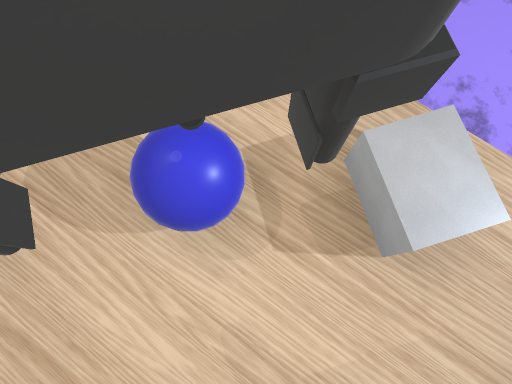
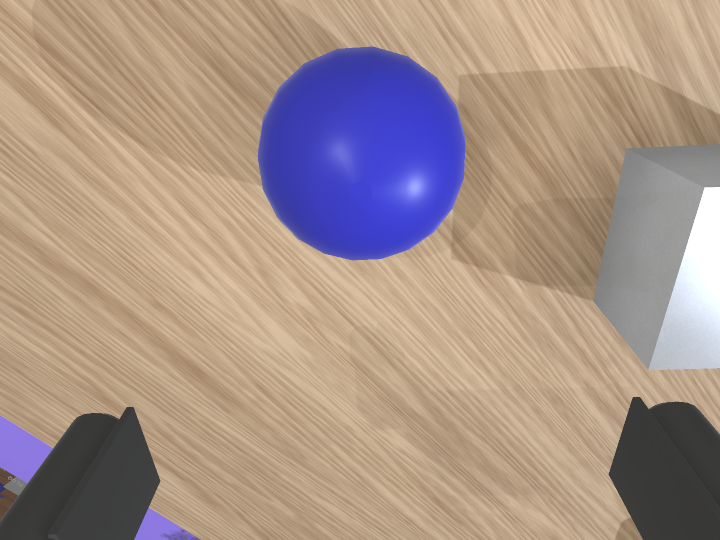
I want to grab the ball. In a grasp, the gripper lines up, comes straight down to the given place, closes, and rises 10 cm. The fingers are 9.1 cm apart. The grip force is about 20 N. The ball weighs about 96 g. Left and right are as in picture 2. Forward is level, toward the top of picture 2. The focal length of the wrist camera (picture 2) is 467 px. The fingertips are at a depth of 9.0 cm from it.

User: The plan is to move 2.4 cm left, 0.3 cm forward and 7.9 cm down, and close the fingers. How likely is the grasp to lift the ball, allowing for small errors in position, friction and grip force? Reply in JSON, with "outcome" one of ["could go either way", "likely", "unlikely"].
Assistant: {"outcome": "unlikely"}

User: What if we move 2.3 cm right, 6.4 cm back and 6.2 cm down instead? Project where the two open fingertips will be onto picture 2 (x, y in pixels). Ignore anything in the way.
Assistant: (312, 432) and (556, 428)

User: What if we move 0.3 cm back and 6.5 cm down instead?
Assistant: (233, 290) and (519, 282)

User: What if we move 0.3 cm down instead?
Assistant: (154, 436) and (612, 428)
